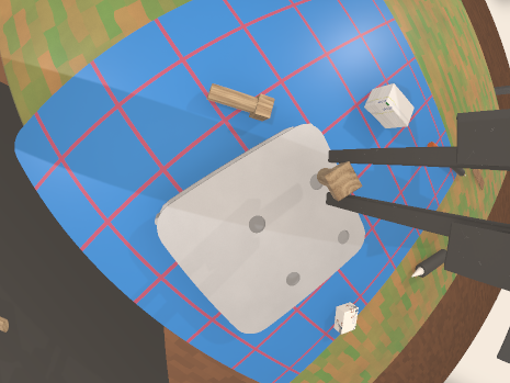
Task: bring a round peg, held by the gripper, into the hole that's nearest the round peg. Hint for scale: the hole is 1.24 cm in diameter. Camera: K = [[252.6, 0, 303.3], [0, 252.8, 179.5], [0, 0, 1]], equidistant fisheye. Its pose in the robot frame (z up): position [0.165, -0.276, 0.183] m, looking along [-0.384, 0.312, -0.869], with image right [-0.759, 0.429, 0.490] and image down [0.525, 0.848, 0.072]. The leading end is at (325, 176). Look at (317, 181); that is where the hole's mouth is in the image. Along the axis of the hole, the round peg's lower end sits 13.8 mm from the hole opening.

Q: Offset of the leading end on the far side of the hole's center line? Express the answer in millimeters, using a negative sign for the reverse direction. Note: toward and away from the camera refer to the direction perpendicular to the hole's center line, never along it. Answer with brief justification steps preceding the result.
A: Leading end at (325, 176), hole at (317, 181)
Gap along the axis ≈ 13.8 mm
Pushed straight in, it lands at (315, 175)
Its miss has a component of 2.7 px nearer to the camera
Scale that way ≈ 1.12 px/mm
Offset = 2.7 / 1.12 = 2.4 mm
So: -2.4

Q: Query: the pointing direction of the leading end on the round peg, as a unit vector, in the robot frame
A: [-0.32, 0.20, -0.93]

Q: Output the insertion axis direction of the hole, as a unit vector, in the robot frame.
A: [0.00, 0.00, -1.00]

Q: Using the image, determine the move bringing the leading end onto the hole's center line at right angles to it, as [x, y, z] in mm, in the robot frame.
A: [1.0, 5.1, 0.0]

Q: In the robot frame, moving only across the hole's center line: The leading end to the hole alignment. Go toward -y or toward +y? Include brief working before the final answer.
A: Move toward the bottom of the picture ≈ 4.6 mm, along [0.61, 0.79, 0.00]
Move further from the camera ≈ 2.4 mm, along [-0.79, 0.61, 0.00]
y: 4.6 × 0.79 + 2.4 × 0.61 = 5.1 mm
So: +y

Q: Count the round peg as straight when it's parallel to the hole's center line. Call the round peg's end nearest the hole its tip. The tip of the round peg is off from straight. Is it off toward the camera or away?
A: away

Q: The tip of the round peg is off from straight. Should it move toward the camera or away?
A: toward

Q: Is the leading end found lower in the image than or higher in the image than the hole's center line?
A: higher

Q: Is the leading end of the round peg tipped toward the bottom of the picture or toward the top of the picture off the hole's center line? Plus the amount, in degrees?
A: up, 2°

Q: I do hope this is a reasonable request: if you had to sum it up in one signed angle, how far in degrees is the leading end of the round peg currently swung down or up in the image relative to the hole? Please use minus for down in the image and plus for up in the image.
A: +2°

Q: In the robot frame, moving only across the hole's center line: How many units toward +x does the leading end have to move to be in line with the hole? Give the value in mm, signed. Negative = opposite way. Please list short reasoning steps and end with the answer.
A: Move toward the bottom of the picture ≈ 4.6 mm, along [0.61, 0.79, 0.00]
Move further from the camera ≈ 2.4 mm, along [-0.79, 0.61, 0.00]
x: 4.6 × 0.61 + 2.4 × -0.79 = 0.9 mm
So: +0.9
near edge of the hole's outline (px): (310, 181)
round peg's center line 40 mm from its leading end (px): (340, 180)
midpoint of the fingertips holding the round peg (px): (332, 177)
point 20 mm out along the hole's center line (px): (332, 184)
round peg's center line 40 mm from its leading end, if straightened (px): (364, 180)
